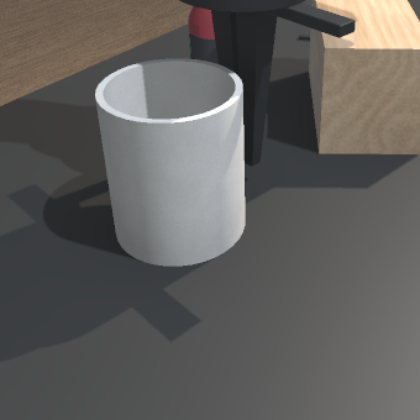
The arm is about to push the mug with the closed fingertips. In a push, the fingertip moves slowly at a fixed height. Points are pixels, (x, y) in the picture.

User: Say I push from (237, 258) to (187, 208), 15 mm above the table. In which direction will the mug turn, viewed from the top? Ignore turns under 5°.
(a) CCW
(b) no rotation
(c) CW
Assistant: b
